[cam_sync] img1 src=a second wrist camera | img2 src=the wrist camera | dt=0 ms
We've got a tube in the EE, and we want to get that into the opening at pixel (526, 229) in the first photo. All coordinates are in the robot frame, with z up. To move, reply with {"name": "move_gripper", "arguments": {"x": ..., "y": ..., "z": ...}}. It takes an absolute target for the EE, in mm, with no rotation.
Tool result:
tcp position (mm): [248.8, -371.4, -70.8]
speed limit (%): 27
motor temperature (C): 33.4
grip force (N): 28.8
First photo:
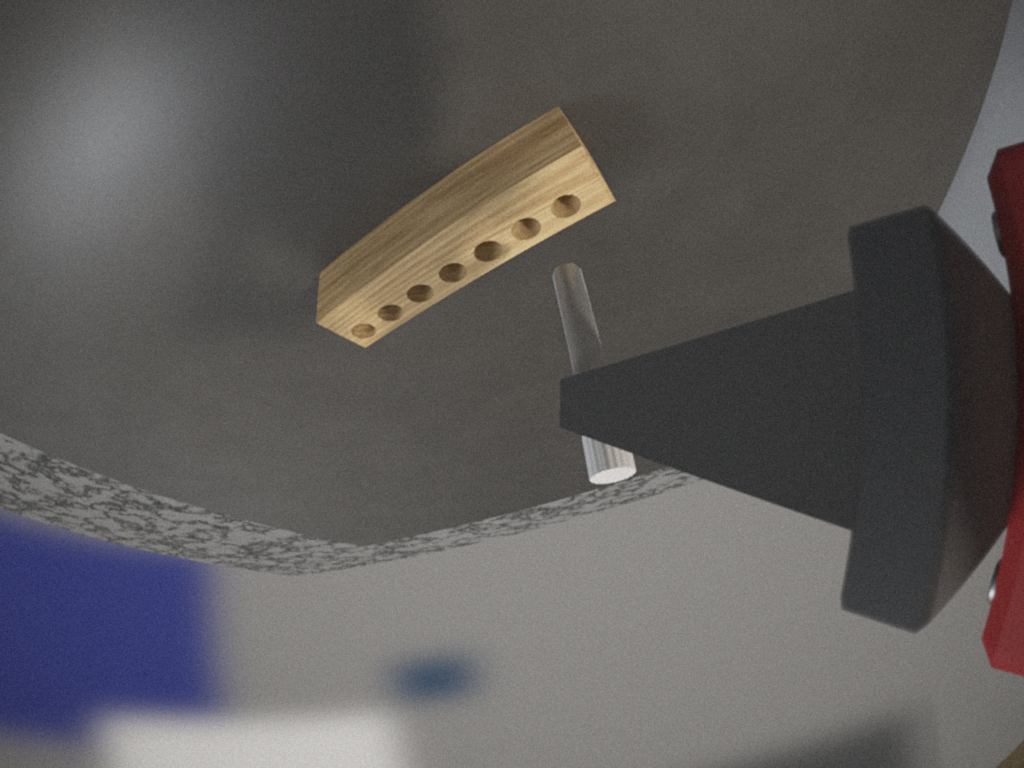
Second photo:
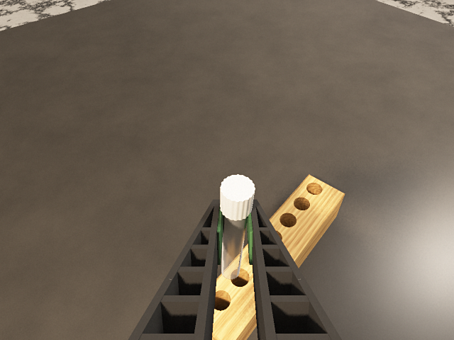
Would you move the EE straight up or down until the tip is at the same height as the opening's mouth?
{"name": "move_gripper", "arguments": {"x": 248.8, "y": -371.4, "z": -105.9}}
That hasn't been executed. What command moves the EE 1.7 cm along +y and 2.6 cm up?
{"name": "move_gripper", "arguments": {"x": 248.8, "y": -354.4, "z": -44.8}}
